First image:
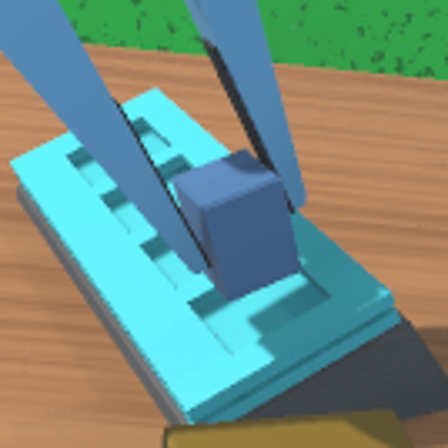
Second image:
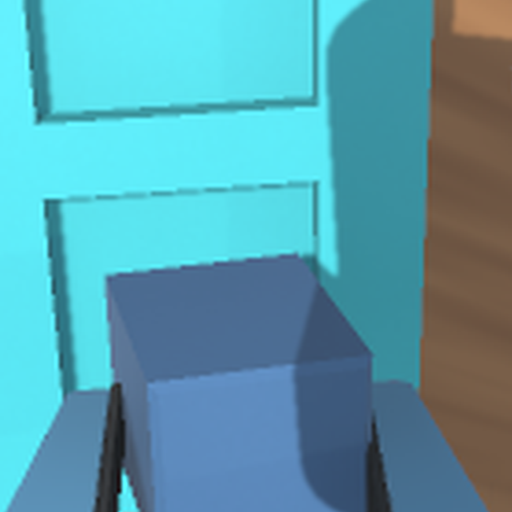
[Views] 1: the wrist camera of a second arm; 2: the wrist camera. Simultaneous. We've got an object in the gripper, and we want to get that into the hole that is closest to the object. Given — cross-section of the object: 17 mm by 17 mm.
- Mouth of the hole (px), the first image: x=257, y=299
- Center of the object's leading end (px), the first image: x=249, y=271
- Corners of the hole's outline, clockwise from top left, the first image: x=186, y=302, x=282, y=249, x=332, y=297, x=230, y=355
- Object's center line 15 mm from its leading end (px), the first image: x=234, y=210
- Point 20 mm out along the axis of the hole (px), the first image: x=226, y=225
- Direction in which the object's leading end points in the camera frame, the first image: [0.16, 0.77, 0.61]
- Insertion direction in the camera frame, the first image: [0.26, 0.72, 0.64]
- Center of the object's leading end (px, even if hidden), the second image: x=203, y=350
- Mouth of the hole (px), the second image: x=188, y=318
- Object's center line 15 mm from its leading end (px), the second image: x=241, y=425
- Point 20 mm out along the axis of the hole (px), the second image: x=206, y=413
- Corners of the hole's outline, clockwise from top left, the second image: x=43, y=199, x=319, y=181, x=319, y=425, x=67, y=444
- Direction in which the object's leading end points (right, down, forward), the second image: [-0.20, -0.48, 0.86]
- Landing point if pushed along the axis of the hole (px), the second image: x=197, y=317
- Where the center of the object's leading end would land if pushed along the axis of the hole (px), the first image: x=261, y=297
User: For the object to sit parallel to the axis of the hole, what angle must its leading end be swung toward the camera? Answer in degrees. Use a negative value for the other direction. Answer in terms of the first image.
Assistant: -1
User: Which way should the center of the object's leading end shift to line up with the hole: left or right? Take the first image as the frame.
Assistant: Left
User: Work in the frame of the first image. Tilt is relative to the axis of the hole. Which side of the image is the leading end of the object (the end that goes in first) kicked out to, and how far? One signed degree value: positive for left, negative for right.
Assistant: 7°
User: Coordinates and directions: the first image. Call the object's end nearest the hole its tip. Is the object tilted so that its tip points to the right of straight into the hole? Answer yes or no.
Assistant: no
